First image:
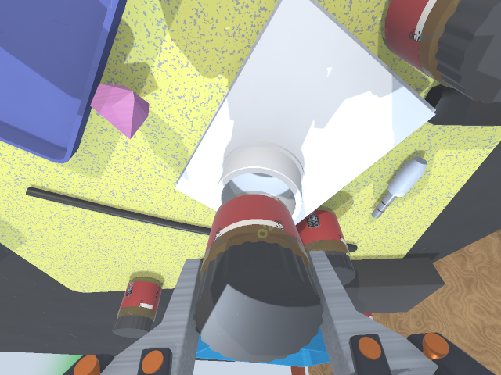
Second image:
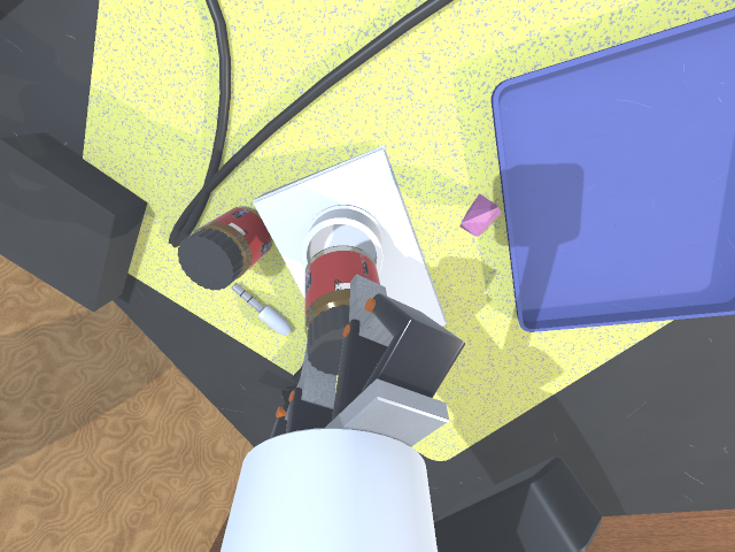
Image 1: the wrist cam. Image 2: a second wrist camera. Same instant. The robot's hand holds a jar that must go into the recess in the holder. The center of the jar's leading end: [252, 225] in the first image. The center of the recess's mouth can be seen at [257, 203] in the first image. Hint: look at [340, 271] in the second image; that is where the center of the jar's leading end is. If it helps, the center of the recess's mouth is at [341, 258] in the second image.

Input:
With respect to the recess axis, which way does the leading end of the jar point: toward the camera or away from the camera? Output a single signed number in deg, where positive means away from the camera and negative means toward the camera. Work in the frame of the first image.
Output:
19.1

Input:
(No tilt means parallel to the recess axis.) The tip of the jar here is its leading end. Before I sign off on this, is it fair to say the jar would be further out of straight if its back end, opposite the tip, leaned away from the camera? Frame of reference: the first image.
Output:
No

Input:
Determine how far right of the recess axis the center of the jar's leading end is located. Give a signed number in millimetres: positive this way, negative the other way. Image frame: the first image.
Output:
-0.5

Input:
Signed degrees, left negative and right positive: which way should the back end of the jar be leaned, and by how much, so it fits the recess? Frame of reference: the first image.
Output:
-7.0°

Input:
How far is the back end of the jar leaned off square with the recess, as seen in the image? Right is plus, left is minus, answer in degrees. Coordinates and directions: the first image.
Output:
7.0°
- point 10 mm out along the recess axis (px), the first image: [255, 216]
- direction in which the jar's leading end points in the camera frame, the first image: [-0.02, -0.35, 0.93]
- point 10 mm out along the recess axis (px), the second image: [340, 264]
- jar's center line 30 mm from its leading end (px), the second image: [345, 312]
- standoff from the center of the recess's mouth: 17.7 mm
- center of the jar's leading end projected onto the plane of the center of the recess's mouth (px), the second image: [343, 258]
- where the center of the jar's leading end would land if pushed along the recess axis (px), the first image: [256, 201]
